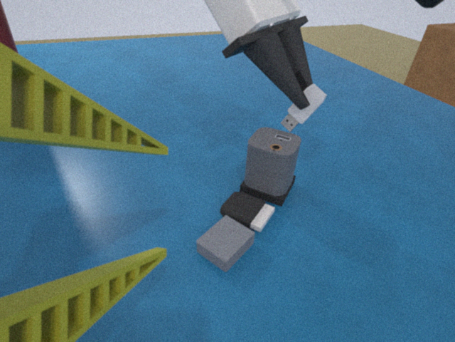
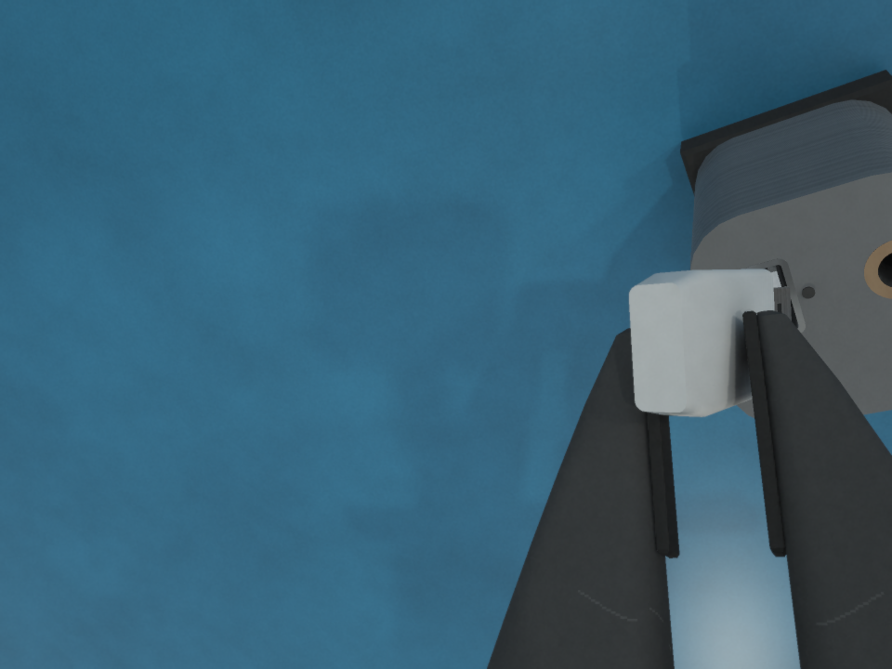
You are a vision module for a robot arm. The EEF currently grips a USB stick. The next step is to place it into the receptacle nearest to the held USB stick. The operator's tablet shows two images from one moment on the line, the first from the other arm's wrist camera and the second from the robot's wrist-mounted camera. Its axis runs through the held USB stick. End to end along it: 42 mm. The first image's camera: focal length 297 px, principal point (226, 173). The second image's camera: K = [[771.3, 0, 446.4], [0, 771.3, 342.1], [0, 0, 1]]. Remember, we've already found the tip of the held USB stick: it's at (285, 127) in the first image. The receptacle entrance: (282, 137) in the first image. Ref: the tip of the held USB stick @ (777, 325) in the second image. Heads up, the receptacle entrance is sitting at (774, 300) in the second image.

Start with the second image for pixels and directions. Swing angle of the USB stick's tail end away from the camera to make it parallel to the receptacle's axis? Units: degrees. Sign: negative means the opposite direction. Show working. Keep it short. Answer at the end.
Tip at (777, 325)
30 mm back along its center line: (699, 340)
If it were straight, that would be at (793, 441)
The difference has a component of 89.3 px nearer to the camera
At about 6.74 px/mm, that's 89.3 / 6.74 = 13.2 mm
Its tail end leans asin(13.2 / 30) = 26° that way, so its tip points further from the camera
Answer: 26
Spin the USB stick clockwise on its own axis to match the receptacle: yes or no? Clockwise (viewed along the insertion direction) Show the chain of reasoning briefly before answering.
Across its tip, its midline runs from (775, 287) to (779, 364)
Matched to the receptacle, that would run from (769, 288) to (784, 363)
So it's rolled about 8° clockwise
Answer: no
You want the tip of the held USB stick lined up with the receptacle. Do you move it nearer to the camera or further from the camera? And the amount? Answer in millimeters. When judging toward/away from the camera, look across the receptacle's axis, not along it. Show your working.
The second image: tip at (777, 325), receptacle at (774, 300)
The first image: tip at (285, 127), receptacle at (282, 137)
Let g be the gap along the axis, d the offset away from the second image's camera, and s the offset to the right in the second image
s ≈ -0.1 mm
In the second image it looks 4.0 mm out along the axis: 0.45 g + 0.89 d = 4.0
In the first image it looks 9.3 mm out along the axis: 0.87 g + 0.17 d - 0.46 s = 9.3
Solving: g = 10.8 mm, d = -1.0 mm
Answer: further, 1.0 mm
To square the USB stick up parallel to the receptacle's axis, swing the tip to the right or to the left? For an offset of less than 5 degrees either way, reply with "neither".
left
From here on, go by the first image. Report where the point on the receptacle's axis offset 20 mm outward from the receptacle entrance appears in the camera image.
(286, 117)
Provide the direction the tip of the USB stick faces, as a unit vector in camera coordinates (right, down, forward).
[-0.57, 0.66, 0.49]
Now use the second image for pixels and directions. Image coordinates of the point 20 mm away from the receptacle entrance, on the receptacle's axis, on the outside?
(783, 361)
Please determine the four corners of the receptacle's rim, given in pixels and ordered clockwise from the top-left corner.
(749, 272), (780, 263), (799, 328), (768, 335)
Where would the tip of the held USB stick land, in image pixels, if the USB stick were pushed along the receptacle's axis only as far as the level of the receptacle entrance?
(772, 295)
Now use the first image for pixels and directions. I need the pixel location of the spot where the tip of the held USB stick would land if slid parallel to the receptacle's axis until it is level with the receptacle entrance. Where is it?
(283, 137)
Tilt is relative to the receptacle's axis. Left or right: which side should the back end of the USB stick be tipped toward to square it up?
Left
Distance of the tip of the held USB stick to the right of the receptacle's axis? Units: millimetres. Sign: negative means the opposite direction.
1.0
